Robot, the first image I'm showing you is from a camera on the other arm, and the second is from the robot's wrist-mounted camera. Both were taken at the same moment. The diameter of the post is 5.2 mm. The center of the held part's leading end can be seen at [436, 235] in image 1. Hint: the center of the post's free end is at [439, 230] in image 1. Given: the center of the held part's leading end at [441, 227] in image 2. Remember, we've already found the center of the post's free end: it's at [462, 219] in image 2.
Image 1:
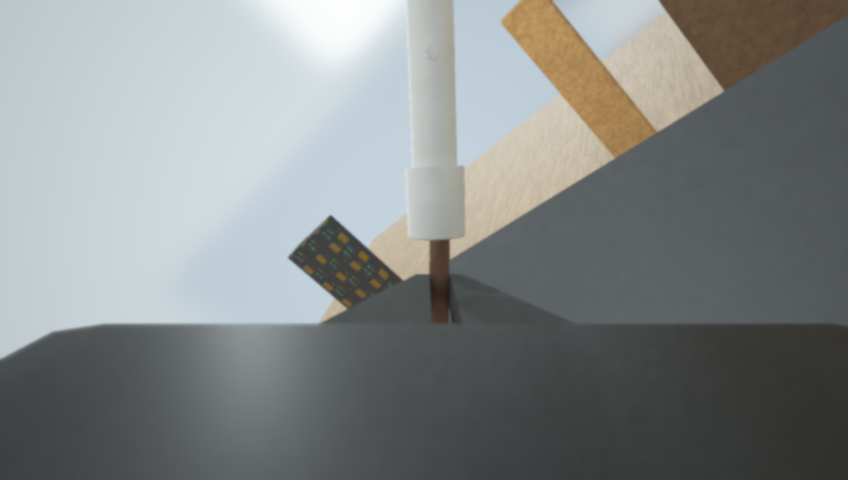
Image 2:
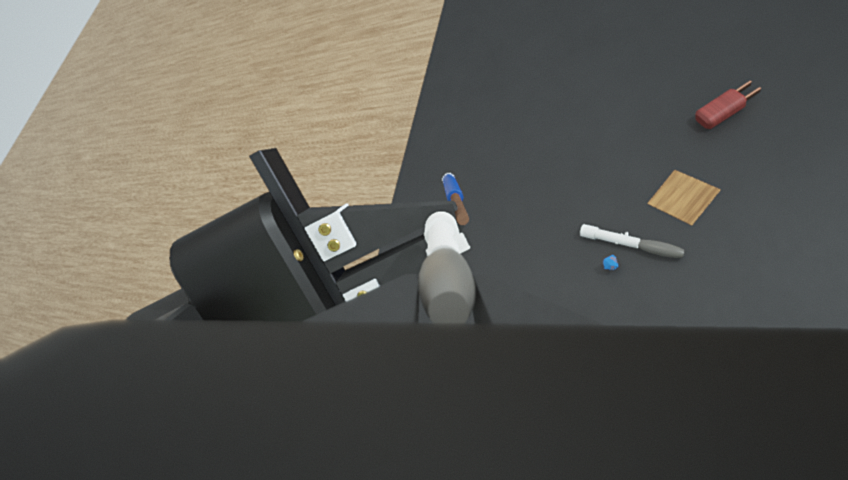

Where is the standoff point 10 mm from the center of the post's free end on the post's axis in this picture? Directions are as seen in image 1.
[439, 190]
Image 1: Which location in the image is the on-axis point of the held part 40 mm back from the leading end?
[431, 51]
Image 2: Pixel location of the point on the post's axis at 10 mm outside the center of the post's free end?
[464, 223]
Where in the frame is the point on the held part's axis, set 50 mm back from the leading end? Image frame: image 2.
[443, 254]
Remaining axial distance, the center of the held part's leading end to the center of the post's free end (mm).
0 mm
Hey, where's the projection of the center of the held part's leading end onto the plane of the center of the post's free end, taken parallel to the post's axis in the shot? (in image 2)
[441, 227]
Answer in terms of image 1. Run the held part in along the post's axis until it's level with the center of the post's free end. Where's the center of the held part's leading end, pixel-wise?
[436, 237]
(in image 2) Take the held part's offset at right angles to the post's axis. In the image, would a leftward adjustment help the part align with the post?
No
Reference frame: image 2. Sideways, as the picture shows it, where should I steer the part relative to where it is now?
Further right
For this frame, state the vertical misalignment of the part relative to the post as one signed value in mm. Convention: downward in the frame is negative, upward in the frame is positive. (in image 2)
-3 mm
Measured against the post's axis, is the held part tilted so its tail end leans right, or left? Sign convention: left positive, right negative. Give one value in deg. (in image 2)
0.3
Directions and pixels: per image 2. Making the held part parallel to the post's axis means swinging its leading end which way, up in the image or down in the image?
up
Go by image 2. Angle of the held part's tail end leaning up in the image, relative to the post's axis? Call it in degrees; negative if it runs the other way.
2.1
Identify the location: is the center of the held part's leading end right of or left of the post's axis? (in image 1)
left
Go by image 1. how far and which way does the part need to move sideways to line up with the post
1 mm right
